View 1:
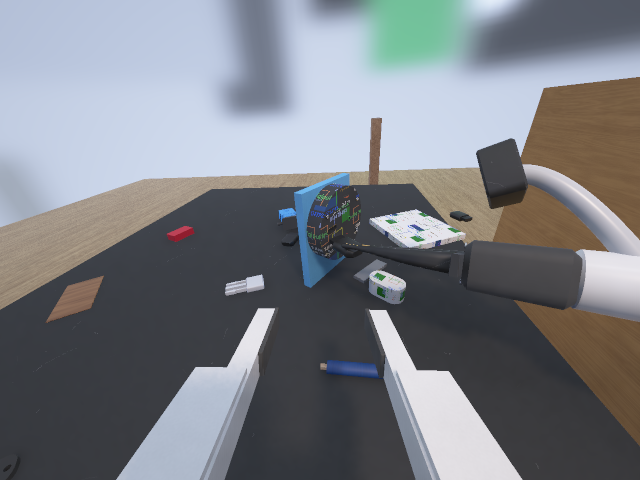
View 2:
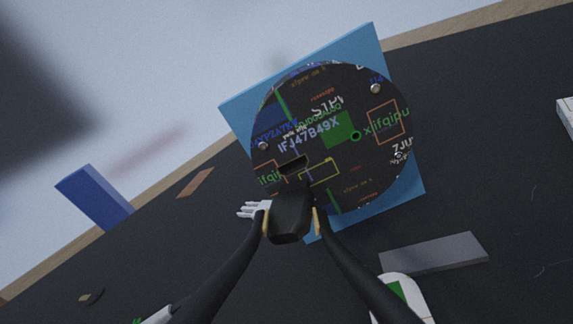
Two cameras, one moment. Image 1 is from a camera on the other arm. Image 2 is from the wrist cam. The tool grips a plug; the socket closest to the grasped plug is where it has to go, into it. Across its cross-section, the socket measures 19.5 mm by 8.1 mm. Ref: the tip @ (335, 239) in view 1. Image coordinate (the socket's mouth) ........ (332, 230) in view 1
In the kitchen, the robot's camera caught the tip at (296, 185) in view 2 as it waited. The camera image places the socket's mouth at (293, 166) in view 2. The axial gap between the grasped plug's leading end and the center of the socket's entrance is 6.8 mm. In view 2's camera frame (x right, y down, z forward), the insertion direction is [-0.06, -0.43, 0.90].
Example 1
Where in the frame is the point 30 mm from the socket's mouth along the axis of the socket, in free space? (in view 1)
(353, 235)
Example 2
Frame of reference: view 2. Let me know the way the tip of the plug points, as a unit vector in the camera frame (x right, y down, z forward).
[0.19, -0.57, 0.80]
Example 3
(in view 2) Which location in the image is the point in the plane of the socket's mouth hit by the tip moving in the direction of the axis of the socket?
(295, 180)
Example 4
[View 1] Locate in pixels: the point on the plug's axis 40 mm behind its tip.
(357, 253)
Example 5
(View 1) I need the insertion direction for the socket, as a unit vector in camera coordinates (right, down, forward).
[-0.80, -0.24, 0.55]
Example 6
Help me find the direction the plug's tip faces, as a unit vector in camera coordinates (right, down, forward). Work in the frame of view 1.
[-0.58, -0.39, 0.71]
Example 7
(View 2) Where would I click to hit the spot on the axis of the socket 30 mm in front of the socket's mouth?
(298, 192)
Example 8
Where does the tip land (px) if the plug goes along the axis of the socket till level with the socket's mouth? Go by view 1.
(330, 238)
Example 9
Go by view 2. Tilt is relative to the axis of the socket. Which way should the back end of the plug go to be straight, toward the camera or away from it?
Toward the camera, by 7°.
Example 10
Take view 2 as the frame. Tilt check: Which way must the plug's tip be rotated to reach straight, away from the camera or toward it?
The tip must be rotated 7° away from the camera.
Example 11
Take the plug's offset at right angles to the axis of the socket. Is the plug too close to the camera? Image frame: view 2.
No.
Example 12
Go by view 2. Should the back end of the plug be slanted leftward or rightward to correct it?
It should be slanted rightward.
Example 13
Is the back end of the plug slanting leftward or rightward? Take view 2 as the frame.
It slants leftward.
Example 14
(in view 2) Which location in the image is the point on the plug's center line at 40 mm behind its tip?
(283, 238)
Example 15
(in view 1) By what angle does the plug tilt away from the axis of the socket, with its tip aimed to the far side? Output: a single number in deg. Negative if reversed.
14
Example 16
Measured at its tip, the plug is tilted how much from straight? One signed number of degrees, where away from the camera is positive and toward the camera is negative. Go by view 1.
+14°
